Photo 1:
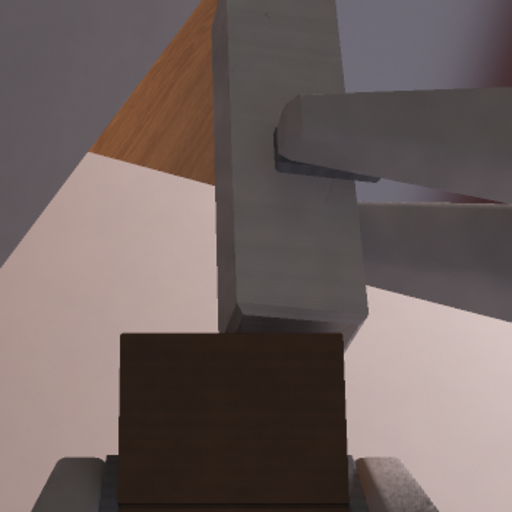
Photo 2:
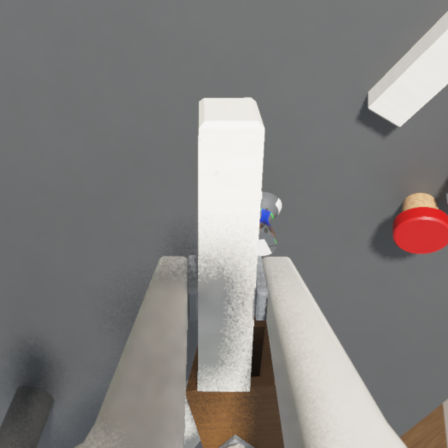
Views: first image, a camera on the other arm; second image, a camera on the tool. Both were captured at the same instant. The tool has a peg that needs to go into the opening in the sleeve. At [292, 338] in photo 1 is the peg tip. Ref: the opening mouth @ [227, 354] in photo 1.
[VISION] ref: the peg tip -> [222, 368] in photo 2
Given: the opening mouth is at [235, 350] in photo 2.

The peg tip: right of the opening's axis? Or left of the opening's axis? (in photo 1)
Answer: right

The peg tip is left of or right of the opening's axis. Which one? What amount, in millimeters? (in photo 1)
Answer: right, 9.1 mm

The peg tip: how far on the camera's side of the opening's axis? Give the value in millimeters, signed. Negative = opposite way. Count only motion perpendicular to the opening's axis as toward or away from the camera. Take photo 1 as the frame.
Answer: 1.3

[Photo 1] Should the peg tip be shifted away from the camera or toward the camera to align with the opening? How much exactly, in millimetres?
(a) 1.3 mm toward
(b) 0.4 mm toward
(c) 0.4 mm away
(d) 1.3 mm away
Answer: d

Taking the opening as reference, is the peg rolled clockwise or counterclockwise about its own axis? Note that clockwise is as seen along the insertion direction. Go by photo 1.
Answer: counterclockwise

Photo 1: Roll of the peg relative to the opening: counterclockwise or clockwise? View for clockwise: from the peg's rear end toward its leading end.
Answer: counterclockwise

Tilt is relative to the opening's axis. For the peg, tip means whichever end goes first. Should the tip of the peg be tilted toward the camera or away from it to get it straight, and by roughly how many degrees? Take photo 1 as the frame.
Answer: Away from the camera, 15°

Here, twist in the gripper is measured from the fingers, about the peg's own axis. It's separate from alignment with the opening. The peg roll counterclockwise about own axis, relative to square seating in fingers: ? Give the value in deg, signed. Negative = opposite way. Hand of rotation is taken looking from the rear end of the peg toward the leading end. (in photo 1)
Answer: 0

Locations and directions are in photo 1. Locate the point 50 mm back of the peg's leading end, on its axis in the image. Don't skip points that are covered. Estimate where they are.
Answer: [275, 76]

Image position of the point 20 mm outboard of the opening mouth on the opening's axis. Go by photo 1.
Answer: [226, 222]

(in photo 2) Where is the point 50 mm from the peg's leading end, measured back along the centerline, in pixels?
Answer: [227, 186]

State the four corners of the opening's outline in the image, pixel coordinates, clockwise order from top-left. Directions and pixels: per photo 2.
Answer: [215, 329], [264, 324], [258, 374], [203, 378]

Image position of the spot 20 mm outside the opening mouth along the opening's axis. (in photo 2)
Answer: [217, 287]

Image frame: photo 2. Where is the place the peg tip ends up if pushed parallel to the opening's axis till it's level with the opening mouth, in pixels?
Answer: [223, 373]

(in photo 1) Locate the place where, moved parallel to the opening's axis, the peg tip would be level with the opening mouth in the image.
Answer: [292, 350]
